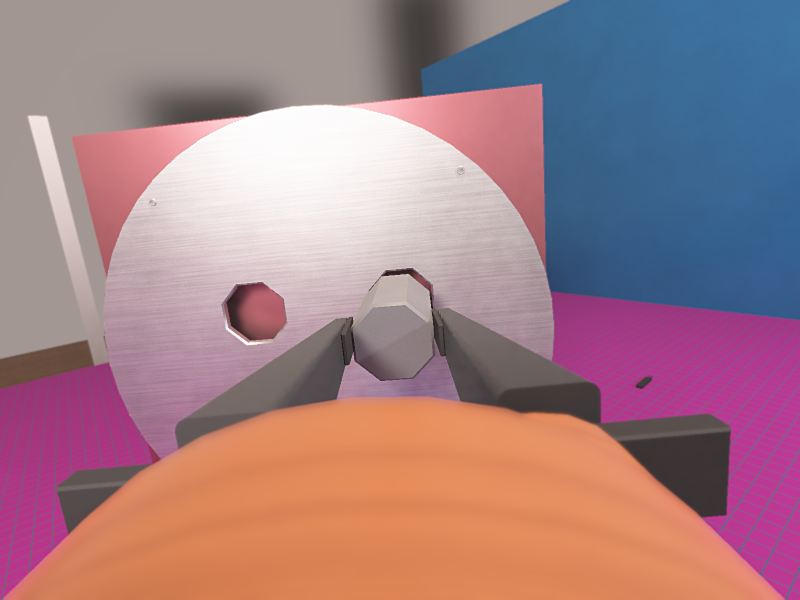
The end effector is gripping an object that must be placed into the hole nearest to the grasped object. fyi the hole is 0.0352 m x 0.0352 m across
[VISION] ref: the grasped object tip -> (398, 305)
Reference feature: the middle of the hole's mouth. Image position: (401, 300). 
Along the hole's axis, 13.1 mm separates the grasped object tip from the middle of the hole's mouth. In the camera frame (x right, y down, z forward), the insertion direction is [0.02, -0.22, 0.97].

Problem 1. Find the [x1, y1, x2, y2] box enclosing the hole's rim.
[370, 269, 432, 330]
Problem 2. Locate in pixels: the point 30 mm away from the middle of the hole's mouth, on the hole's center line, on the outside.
(401, 313)
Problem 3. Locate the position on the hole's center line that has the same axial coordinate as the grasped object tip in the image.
(401, 306)
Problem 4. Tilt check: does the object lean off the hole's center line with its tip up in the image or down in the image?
up
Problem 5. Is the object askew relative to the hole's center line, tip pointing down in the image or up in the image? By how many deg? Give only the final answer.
2° up
